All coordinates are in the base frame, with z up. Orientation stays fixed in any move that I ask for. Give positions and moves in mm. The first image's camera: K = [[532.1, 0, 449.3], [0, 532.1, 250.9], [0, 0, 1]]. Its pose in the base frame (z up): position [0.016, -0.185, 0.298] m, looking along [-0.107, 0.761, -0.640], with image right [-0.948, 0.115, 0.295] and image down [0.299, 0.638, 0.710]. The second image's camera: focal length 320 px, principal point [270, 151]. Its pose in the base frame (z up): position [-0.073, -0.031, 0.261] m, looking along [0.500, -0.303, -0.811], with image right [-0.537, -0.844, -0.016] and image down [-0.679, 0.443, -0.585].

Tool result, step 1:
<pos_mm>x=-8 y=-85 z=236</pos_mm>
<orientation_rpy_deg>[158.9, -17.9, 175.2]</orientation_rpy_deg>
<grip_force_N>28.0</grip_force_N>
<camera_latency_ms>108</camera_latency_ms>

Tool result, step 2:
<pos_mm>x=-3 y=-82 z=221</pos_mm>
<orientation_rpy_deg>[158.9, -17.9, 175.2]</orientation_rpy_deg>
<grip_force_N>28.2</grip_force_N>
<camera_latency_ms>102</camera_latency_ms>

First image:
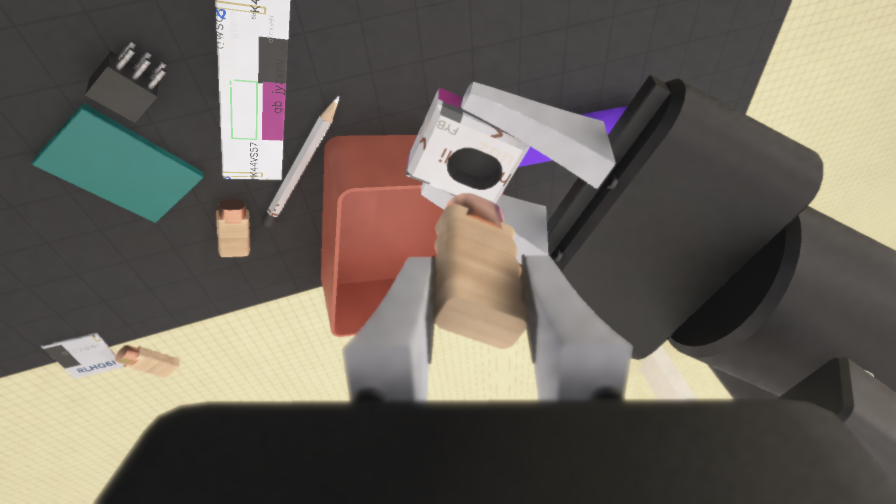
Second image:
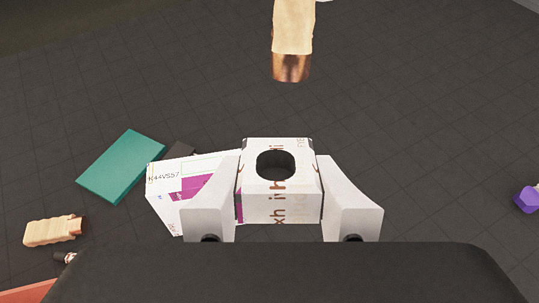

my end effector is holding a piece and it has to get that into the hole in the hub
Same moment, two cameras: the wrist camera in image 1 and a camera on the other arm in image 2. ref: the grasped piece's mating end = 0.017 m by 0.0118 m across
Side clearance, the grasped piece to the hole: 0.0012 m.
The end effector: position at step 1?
x=-8 y=-85 z=236

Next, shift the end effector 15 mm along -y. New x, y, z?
x=-3 y=-97 z=221

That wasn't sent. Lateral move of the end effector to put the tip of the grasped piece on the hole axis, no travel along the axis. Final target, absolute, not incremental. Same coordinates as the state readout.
x=-3 y=-77 z=222
